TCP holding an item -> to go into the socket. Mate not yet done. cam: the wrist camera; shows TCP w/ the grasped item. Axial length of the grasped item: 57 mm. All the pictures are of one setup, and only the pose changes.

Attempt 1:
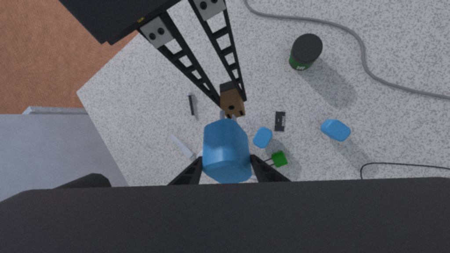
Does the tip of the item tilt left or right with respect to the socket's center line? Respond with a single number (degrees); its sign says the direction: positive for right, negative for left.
0.8
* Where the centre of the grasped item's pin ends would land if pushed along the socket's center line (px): (225, 108)
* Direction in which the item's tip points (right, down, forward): [-0.02, -0.80, 0.60]

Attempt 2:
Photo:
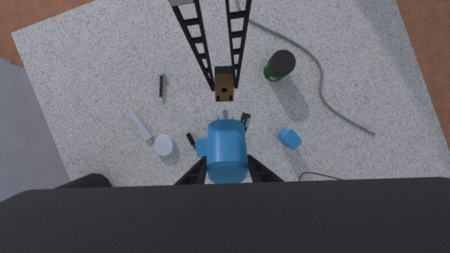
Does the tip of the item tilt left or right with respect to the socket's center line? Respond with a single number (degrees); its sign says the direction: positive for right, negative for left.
0.0
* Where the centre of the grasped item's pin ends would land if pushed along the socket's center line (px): (224, 94)
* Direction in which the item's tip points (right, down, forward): [-0.02, -0.80, 0.60]

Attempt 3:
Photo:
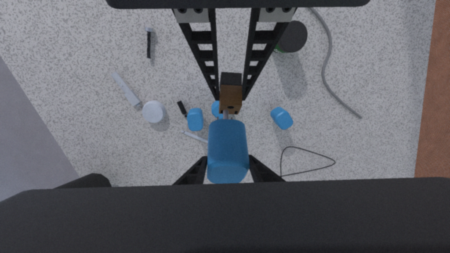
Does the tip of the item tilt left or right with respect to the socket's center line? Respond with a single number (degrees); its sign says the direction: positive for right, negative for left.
-2.8
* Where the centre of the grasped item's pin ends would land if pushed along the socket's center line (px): (225, 111)
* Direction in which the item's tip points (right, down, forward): [-0.02, -0.80, 0.60]

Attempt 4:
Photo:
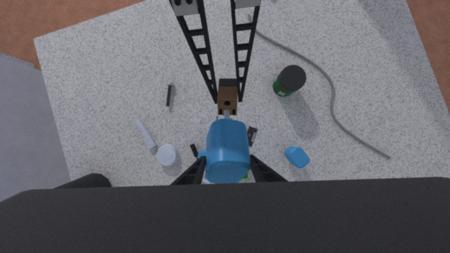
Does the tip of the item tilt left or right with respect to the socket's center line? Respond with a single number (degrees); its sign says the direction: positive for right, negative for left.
-4.4
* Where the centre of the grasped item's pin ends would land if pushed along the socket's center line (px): (225, 107)
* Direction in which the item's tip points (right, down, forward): [-0.02, -0.80, 0.60]

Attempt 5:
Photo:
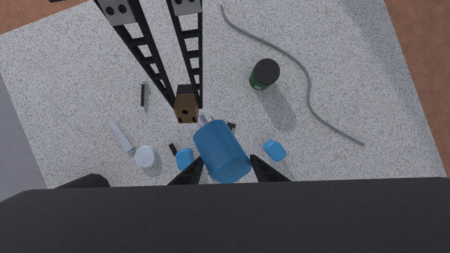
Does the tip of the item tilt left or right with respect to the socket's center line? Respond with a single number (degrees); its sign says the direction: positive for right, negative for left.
-24.2
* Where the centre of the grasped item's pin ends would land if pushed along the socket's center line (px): (204, 115)
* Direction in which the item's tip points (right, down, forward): [-0.44, -0.71, 0.55]

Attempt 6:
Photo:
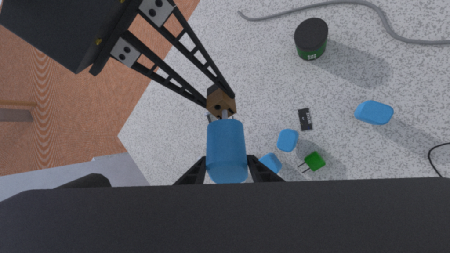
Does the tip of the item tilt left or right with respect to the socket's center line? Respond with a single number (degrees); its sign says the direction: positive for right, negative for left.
1.8
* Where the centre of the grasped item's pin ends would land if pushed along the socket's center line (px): (225, 114)
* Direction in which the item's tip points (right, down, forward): [-0.02, -0.80, 0.60]

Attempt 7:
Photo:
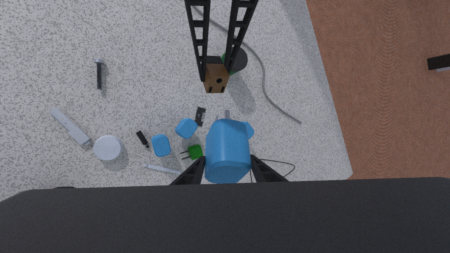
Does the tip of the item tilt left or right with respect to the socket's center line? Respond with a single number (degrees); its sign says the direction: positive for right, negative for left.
13.9
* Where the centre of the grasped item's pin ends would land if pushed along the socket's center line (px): (215, 91)
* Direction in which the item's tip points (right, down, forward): [-0.02, -0.80, 0.60]

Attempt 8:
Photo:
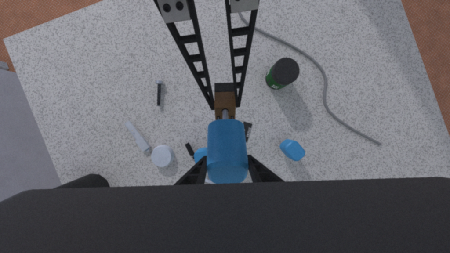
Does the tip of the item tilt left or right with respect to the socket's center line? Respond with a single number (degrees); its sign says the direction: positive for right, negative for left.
0.0
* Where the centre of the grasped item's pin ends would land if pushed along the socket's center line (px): (225, 115)
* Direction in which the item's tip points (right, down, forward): [-0.02, -0.80, 0.60]
